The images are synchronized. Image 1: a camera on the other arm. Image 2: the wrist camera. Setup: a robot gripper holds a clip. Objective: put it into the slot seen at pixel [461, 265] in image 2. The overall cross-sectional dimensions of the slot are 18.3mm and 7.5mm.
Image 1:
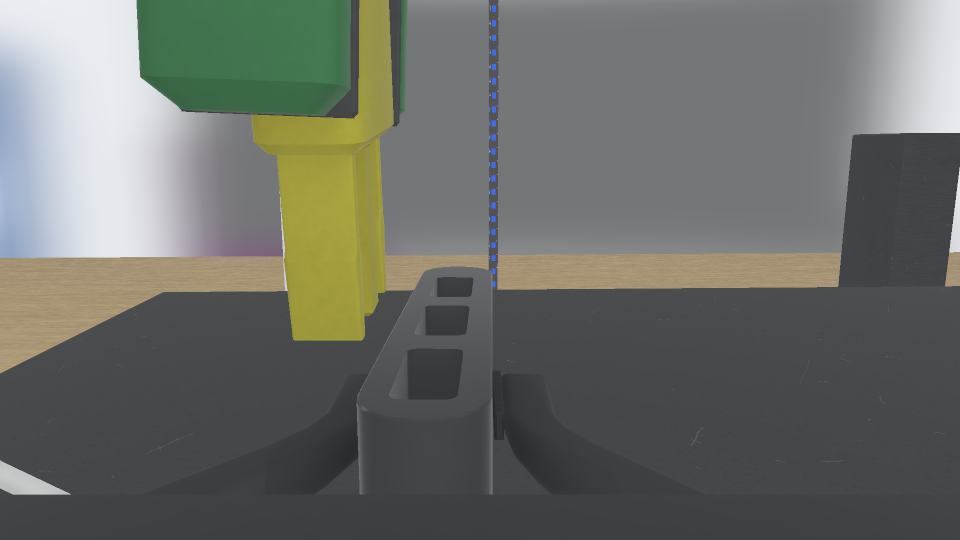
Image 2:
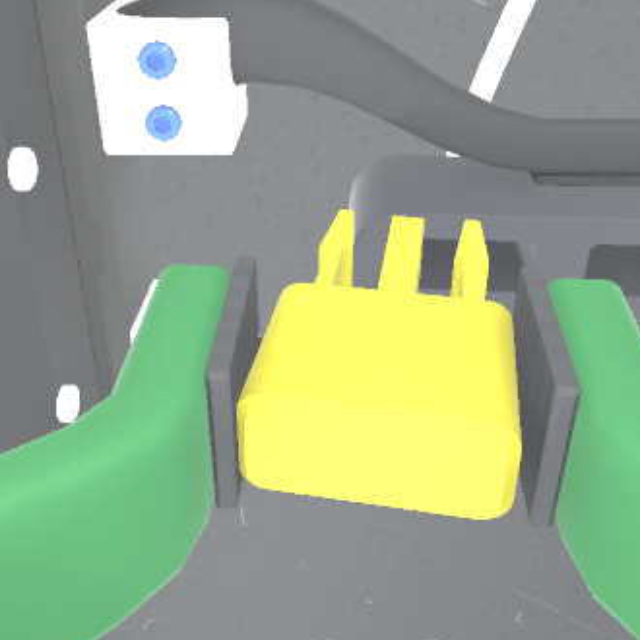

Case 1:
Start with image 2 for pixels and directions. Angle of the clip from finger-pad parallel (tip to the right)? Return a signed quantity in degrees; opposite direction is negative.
7
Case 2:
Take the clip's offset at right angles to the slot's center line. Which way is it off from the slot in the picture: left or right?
Left
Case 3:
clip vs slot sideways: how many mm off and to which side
6.0 mm, left
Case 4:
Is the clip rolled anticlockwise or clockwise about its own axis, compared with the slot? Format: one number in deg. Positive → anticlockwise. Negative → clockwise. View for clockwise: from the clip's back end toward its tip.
0
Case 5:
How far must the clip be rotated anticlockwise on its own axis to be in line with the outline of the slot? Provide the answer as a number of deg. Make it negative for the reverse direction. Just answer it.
0
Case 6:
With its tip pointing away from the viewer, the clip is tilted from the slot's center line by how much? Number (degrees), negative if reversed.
1
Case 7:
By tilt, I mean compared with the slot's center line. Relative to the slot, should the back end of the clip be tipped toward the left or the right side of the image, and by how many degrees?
Toward the right side, 6 degrees
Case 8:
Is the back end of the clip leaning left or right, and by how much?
Left, 6°
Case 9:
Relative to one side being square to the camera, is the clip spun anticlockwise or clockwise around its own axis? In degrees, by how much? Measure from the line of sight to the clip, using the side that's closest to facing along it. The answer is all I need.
Anticlockwise, 5°
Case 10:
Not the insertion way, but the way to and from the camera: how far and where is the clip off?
9.6 mm too close to the camera
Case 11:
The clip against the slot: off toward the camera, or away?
toward the camera
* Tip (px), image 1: [344, 311]
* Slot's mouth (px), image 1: [429, 371]
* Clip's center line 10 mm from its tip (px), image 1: [338, 219]
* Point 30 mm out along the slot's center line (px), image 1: [426, 113]
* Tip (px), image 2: [407, 241]
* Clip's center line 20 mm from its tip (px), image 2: [390, 342]
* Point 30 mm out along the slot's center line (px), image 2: [492, 424]
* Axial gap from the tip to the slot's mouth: 9.2 mm
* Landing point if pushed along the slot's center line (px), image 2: [404, 205]
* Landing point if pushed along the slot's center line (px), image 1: [347, 394]
